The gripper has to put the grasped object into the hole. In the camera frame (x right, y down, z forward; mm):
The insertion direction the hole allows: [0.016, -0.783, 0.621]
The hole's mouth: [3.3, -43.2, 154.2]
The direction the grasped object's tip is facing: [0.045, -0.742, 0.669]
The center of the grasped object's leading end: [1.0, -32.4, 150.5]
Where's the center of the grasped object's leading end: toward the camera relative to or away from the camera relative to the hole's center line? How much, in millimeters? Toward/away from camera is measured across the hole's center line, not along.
away, 3.8 mm

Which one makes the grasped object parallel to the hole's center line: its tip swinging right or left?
left

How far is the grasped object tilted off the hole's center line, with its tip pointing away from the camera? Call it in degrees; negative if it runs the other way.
+3.6

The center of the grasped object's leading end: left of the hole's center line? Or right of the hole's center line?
left
